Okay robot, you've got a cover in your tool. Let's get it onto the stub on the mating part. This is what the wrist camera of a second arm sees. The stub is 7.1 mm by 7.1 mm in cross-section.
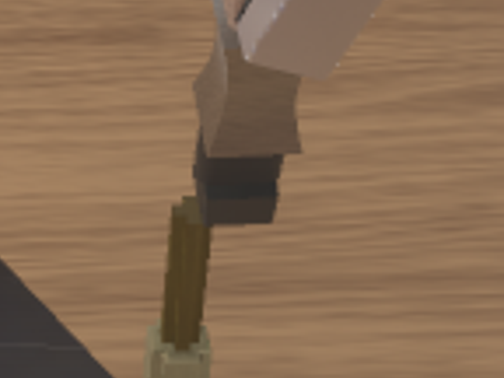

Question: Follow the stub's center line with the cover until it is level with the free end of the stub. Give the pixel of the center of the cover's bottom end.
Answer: (230, 207)
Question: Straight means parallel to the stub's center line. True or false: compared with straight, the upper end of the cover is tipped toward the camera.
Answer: True
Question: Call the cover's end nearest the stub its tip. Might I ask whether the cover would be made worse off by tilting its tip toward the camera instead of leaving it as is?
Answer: No
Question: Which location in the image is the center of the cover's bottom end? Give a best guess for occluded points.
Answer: (232, 196)
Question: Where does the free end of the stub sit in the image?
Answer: (192, 209)
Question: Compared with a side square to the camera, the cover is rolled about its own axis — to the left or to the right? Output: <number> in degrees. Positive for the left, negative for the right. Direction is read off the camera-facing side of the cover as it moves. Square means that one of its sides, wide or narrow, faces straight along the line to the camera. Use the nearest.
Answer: -18
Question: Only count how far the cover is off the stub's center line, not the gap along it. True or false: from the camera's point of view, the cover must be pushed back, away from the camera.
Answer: False
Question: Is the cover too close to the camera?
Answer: No.
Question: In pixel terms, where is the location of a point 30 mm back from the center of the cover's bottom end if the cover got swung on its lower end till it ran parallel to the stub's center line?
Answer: (248, 64)
